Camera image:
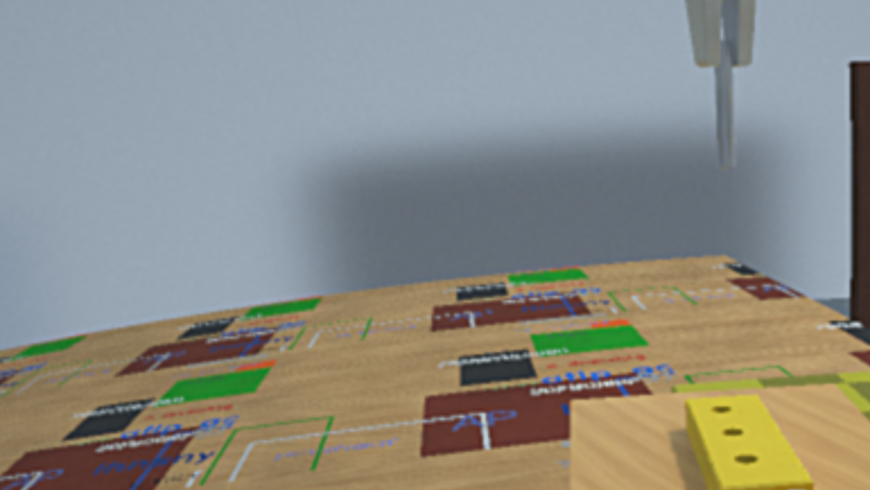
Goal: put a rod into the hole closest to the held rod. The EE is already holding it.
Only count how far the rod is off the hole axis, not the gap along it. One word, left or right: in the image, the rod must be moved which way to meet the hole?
left

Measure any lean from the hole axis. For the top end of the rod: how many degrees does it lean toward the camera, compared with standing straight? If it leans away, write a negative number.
-6°
